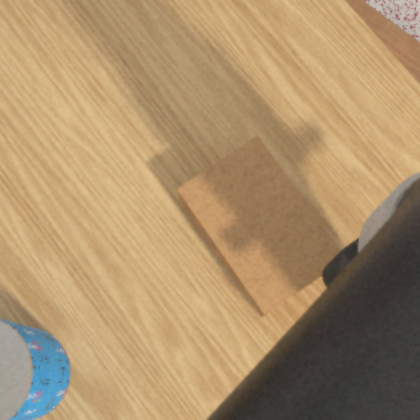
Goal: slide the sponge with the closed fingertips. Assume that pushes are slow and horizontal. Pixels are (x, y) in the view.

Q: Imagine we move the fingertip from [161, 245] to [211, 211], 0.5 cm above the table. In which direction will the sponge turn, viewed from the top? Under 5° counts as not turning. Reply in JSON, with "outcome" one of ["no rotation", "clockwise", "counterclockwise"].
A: {"outcome": "clockwise"}

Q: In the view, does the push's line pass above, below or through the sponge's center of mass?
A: Above it
